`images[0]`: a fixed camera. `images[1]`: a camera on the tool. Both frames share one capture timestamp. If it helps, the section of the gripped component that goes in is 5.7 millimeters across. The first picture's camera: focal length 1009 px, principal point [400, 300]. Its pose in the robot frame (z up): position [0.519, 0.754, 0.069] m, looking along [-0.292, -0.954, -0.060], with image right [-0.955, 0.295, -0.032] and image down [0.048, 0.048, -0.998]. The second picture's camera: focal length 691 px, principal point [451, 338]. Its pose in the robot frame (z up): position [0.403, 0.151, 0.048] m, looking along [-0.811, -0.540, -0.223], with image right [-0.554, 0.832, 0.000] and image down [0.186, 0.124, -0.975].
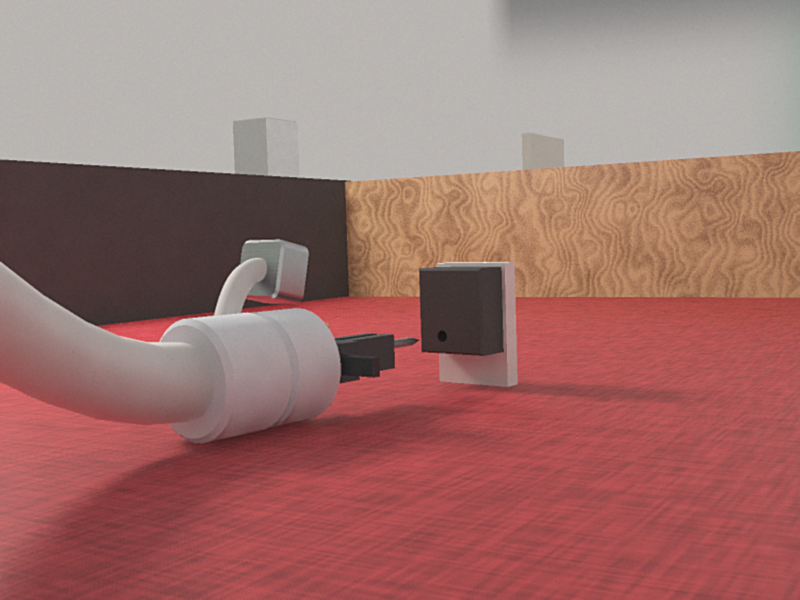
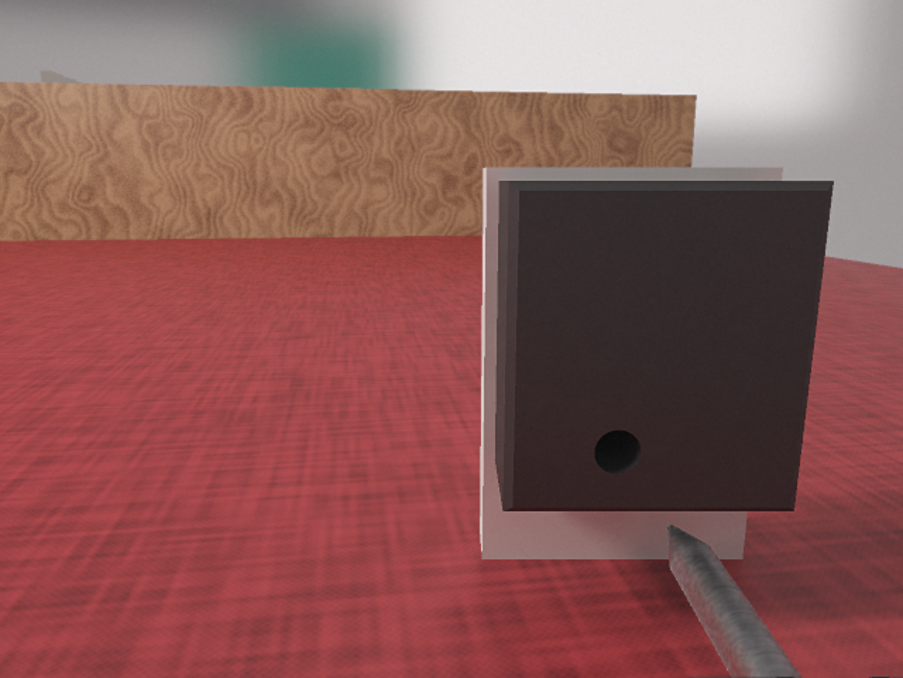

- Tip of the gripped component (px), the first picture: [419, 340]
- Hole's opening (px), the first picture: [442, 336]
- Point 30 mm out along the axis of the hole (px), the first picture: [414, 340]
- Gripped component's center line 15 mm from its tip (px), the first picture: [404, 342]
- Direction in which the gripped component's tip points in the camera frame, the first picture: [0.63, -0.07, 0.77]
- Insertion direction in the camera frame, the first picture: [0.63, -0.07, 0.77]
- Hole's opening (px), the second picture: [617, 452]
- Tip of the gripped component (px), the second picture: [670, 527]
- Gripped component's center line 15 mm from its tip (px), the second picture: [711, 591]
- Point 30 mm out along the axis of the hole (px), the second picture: [671, 539]
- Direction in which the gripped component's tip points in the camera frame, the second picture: [0.00, -0.22, 0.97]
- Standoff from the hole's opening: 27 mm
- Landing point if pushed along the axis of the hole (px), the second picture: [623, 452]
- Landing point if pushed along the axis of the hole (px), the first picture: [443, 336]

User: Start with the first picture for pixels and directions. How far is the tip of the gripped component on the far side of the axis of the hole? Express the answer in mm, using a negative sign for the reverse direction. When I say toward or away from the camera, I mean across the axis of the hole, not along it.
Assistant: -1

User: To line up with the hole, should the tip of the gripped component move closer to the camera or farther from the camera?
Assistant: Farther
